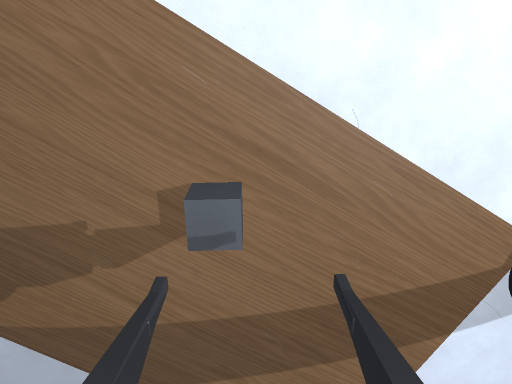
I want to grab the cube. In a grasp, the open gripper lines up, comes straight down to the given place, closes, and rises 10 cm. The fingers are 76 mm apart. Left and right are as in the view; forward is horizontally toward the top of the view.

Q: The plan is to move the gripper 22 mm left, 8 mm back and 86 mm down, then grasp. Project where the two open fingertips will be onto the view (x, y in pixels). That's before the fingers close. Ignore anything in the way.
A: [163, 223] and [274, 221]

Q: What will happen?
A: It's held firmly, and lifts cleanly.
